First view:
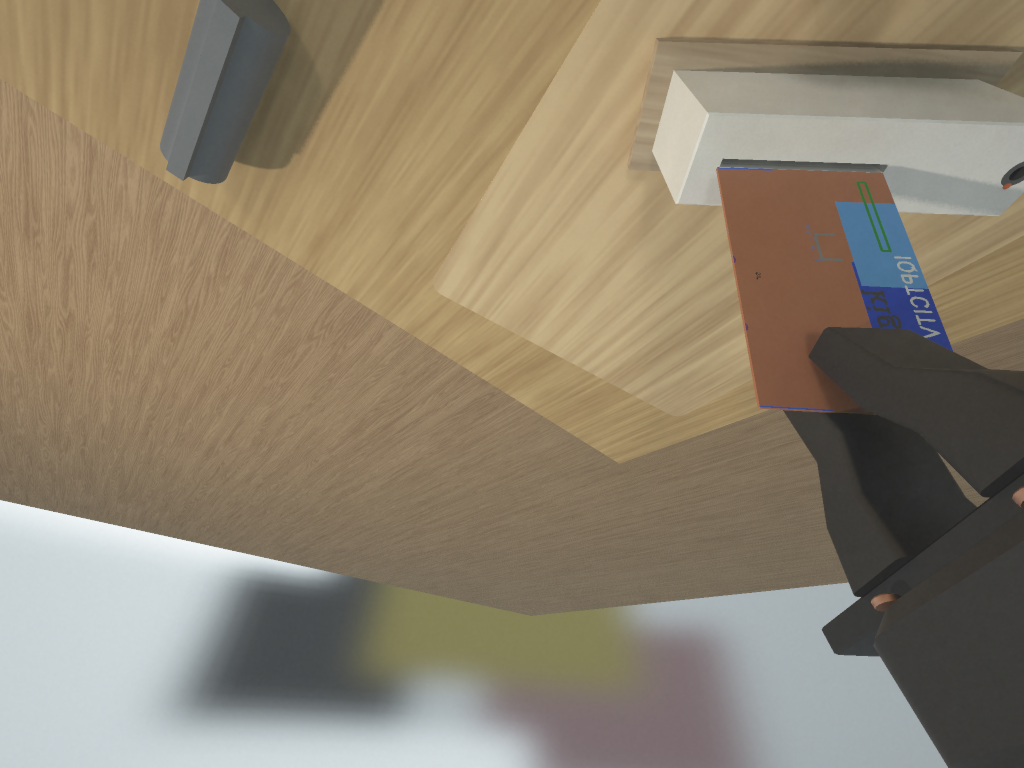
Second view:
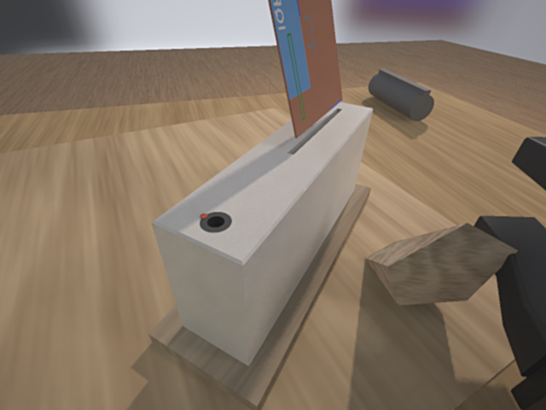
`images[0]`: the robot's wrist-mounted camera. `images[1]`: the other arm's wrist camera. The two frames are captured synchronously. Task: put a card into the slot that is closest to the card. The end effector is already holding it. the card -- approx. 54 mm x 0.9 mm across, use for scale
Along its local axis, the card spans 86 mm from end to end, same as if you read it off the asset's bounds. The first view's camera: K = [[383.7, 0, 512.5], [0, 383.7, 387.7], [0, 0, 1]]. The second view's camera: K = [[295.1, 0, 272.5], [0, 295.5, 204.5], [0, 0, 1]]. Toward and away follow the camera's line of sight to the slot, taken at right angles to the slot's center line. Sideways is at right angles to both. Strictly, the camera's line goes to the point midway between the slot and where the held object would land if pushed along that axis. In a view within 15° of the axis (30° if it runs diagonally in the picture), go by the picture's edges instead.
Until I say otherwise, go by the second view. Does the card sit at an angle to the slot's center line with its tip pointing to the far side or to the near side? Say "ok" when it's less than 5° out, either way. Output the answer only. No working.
near side

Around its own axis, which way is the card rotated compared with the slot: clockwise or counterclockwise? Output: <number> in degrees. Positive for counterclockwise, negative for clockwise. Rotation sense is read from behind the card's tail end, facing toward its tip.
1

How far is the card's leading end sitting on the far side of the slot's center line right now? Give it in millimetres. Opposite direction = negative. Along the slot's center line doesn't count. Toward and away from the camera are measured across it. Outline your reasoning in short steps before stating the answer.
The second view: tip at (322, 116), slot at (318, 127)
The first view: tip at (798, 170), slot at (803, 165)
Let g be the gap along the axis, d the offset away from the second view's camera, and s the offset to the right in the second view
s ≈ 0.9 mm
In the second view it looks 4.9 mm out along the axis: 0.92 g + 0.39 d = 4.9
In the first view it looks 0.2 mm out along the axis: 0.59 g - 0.53 d - 0.61 s = 0.2
Solving: g = 4.0 mm, d = 3.1 mm
=> 3.1

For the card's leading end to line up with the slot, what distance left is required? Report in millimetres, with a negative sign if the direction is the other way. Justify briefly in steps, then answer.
Tip at (322, 116), slot at (318, 127)
Gap along the axis ≈ 4.0 mm
Pushed straight in, it lands at (321, 125)
Its miss has a component of 2.2 px right
Scale that way ≈ 2.3 px/mm
Offset = 2.2 / 2.3 = 1.0 mm
=> 1.0

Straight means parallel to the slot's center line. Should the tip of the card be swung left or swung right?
It should be swung left.
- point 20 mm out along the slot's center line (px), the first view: (830, 192)
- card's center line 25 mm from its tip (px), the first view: (814, 228)
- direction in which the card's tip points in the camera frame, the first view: [0.07, -0.93, 0.37]
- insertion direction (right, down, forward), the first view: [0.05, -0.78, 0.62]
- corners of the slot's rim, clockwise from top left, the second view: (287, 153), (337, 108), (342, 109), (293, 154)
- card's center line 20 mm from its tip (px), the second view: (315, 67)
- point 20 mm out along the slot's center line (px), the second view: (324, 79)
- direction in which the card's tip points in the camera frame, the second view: [0.23, 0.86, 0.47]
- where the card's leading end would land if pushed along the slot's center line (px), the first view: (793, 165)

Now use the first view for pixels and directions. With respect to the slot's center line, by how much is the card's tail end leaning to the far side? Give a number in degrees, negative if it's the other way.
8

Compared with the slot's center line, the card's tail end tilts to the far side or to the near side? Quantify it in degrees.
far side, 8°
